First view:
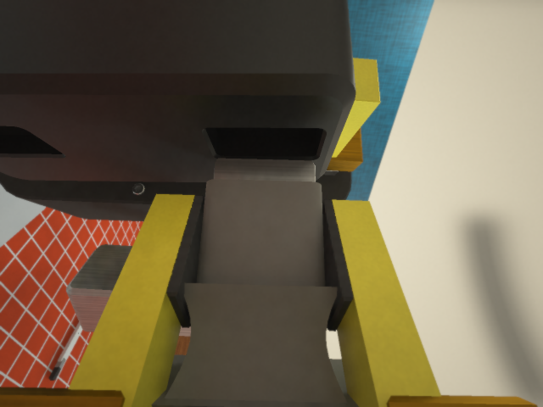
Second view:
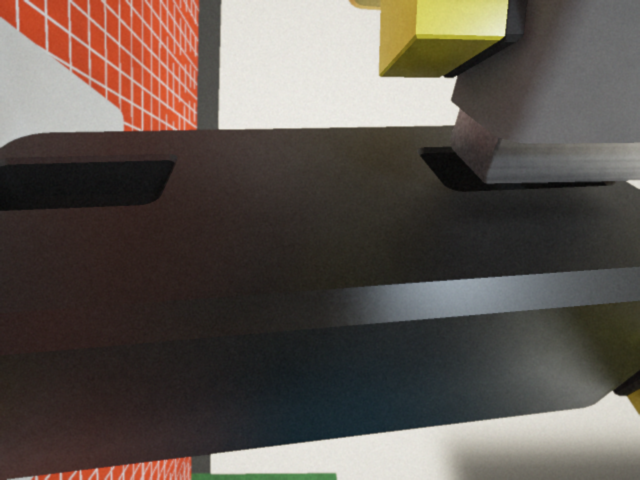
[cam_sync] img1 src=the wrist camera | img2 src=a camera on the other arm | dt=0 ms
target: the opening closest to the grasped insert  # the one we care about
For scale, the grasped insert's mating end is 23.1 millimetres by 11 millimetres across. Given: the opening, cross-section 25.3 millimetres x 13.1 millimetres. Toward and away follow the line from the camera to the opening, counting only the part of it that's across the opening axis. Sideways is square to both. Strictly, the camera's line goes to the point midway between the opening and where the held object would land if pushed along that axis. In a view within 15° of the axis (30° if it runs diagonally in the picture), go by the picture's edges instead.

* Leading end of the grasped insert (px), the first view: [265, 169]
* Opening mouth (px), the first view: [264, 145]
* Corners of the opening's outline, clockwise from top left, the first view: [203, 129], [324, 130], [315, 159], [216, 158]
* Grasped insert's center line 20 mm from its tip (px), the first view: [262, 249]
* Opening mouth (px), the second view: [509, 164]
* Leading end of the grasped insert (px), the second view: [542, 163]
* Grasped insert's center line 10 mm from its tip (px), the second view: [581, 86]
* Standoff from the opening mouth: 3 mm
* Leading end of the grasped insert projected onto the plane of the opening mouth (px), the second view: [531, 183]
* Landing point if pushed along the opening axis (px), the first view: [265, 157]

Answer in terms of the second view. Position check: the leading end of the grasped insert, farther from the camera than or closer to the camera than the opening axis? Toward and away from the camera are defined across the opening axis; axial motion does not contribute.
Closer

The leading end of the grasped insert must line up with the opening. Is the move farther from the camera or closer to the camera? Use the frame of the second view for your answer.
Farther

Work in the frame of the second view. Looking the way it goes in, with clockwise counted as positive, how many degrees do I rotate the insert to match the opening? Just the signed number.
-2

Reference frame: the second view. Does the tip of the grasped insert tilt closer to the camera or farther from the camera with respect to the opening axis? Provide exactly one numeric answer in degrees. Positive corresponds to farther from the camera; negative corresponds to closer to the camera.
0

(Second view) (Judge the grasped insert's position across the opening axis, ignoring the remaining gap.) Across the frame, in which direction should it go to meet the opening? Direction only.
left

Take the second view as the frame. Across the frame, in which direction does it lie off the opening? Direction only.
right

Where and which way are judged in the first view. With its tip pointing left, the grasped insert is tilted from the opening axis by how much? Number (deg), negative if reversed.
0

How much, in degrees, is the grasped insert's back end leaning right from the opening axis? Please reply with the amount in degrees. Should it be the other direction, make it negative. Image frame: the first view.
0
